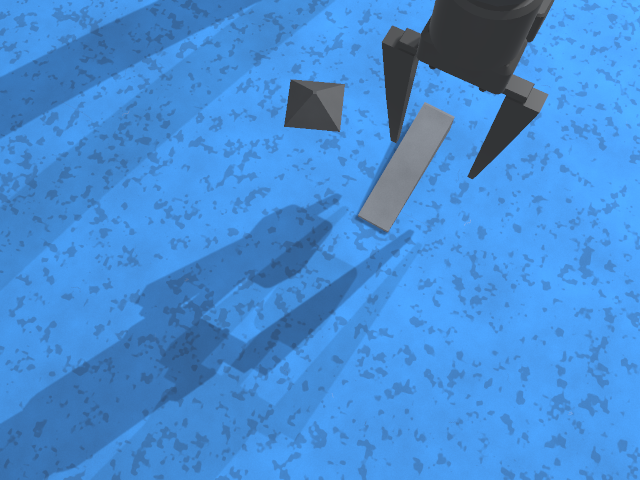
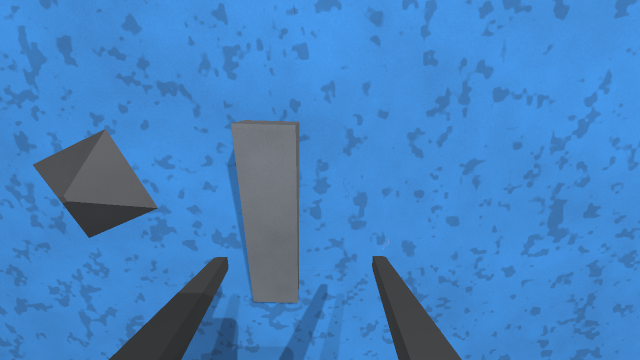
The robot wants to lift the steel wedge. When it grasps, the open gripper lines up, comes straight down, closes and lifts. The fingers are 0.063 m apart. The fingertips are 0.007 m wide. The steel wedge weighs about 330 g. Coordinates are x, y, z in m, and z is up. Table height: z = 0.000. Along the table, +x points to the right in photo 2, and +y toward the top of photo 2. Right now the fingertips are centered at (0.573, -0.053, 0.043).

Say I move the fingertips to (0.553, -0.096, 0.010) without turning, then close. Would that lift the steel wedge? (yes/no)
no

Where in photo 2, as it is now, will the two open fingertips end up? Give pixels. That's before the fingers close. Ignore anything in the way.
(221, 289) and (325, 289)

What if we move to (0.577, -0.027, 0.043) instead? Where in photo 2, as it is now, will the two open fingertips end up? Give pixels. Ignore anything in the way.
(231, 204) and (386, 203)

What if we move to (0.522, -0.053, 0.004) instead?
(164, 221) and (272, 220)
